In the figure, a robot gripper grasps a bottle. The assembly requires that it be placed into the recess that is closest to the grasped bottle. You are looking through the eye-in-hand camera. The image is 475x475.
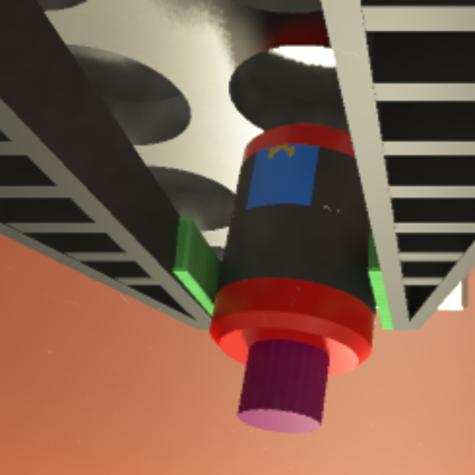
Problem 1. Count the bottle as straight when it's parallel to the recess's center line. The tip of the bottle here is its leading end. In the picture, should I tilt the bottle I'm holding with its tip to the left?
Yes

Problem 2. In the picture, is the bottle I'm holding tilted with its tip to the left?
No

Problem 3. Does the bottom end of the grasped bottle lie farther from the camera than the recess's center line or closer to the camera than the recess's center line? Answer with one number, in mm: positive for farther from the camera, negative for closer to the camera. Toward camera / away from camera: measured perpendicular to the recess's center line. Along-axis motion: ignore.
8.5

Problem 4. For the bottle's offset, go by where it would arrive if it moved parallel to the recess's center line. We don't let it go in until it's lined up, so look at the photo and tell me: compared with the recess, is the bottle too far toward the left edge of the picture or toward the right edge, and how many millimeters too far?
Toward the right edge, 1.2 mm

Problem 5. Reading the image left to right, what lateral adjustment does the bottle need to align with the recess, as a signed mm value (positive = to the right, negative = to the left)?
-1.2 mm

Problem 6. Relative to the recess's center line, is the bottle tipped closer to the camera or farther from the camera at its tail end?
closer
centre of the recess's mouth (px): (317, 101)
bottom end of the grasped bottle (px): (318, 160)
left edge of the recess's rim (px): (228, 90)
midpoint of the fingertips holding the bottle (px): (309, 307)
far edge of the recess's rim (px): (314, 146)
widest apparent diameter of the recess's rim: 178 px
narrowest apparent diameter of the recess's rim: 98 px
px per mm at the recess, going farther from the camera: 3.1
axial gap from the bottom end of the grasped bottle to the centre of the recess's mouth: 7.3 mm
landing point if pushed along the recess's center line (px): (321, 127)
